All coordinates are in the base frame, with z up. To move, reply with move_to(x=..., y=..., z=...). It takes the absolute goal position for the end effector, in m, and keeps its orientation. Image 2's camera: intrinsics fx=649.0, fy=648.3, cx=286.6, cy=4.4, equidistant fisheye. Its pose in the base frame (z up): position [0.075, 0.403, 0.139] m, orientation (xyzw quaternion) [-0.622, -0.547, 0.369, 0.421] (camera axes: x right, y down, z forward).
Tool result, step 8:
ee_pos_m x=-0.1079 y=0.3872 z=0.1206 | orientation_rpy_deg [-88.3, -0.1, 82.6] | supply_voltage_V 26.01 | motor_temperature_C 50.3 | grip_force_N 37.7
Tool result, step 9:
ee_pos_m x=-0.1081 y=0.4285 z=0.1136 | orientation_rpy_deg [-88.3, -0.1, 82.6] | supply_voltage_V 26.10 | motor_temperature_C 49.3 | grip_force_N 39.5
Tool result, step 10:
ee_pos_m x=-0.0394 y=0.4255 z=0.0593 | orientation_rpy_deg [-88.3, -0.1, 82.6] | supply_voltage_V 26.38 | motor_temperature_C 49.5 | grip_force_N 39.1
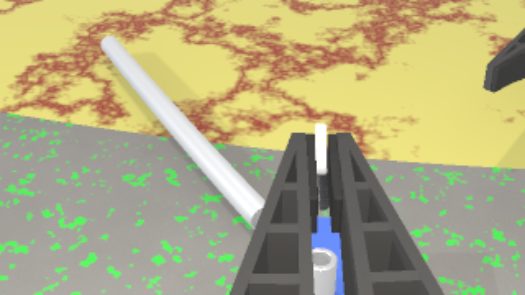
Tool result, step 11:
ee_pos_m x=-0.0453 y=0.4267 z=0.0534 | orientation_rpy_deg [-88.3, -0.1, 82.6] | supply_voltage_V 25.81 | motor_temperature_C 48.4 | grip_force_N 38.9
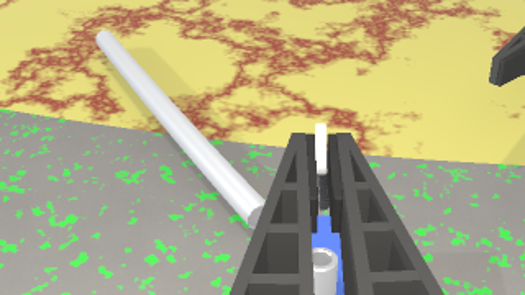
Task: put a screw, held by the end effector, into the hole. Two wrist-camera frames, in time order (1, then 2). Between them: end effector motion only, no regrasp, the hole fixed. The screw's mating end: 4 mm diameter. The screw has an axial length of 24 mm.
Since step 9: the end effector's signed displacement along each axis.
x=0.0628 y=-0.0018 z=-0.0602

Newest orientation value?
[-88.3, -0.1, 82.6]

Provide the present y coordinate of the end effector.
0.4267

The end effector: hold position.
move_to(x=-0.0453, y=0.4267, z=0.0534)
